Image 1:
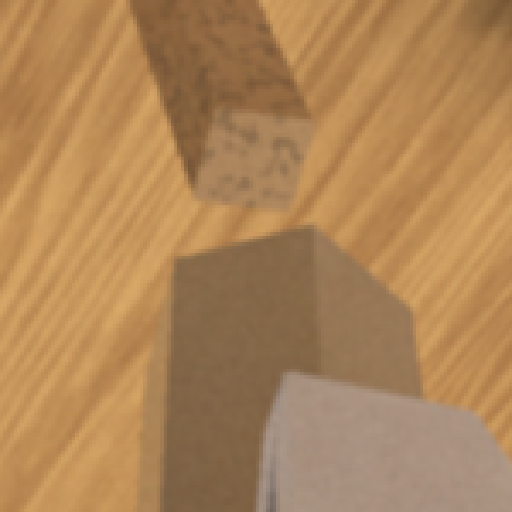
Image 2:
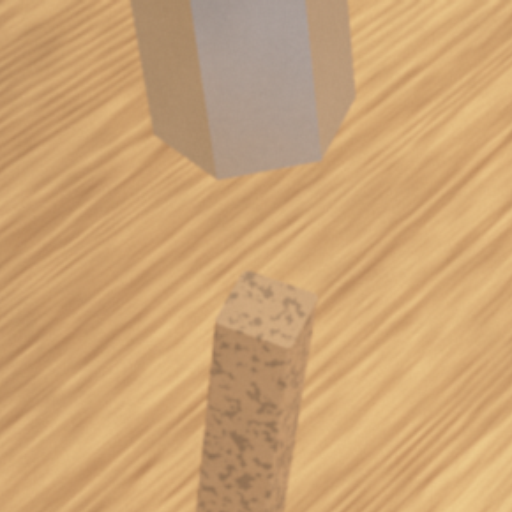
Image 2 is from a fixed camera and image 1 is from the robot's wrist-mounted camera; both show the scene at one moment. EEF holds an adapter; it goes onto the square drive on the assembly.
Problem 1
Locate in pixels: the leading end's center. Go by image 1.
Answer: (277, 339)
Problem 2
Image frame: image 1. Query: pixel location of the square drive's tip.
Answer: (254, 161)
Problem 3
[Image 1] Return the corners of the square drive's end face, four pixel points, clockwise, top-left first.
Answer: (216, 107), (317, 121), (289, 212), (191, 200)
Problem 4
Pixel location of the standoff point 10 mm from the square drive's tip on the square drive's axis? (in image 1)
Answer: (277, 220)
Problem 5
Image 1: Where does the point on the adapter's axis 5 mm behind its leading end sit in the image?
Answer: (278, 375)
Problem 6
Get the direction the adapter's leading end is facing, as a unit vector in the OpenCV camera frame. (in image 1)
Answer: [-0.03, -0.63, 0.78]
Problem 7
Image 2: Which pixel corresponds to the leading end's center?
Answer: (255, 118)
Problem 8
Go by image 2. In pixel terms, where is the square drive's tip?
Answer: (266, 308)
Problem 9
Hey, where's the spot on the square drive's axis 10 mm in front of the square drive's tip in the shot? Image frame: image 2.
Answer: (274, 247)
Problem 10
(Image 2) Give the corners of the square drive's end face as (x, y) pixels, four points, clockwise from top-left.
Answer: (244, 269), (319, 294), (290, 349), (213, 322)
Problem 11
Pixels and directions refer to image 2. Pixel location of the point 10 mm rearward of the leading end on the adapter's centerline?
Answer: (245, 39)
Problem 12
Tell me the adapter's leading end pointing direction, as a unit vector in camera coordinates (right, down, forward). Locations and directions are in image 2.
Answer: [0.11, 0.69, 0.71]
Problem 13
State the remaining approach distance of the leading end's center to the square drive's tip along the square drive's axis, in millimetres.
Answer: 27.8 mm
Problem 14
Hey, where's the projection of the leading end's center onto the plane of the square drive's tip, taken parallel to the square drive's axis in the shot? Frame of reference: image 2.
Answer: (235, 299)
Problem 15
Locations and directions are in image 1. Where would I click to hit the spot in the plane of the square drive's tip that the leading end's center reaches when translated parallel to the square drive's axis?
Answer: (212, 158)
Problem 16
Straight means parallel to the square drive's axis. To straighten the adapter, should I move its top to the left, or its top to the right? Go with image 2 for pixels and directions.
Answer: Top to the right
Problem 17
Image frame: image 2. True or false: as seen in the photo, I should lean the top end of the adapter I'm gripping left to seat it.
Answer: False
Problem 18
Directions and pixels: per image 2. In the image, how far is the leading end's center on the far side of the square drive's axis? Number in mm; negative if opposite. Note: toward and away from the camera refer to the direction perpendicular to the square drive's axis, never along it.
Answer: 0.8
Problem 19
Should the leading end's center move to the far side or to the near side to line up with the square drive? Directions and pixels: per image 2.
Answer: near side
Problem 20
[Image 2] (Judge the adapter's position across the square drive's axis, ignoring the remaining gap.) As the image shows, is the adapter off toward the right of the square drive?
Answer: No
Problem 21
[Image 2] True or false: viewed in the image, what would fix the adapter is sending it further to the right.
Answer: True
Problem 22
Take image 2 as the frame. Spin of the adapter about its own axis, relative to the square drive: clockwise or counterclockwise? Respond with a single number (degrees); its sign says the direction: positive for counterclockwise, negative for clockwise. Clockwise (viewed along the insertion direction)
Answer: 30.7
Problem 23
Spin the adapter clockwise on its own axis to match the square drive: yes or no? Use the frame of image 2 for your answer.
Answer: yes
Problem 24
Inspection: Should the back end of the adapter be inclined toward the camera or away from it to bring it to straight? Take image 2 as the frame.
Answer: The back end should be inclined 3.2° toward the camera.
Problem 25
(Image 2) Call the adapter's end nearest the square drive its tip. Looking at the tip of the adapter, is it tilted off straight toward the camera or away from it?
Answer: Toward
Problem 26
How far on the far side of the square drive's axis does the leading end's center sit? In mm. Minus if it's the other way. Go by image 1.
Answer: -1.8
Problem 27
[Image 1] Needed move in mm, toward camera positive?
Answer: -1.8 mm
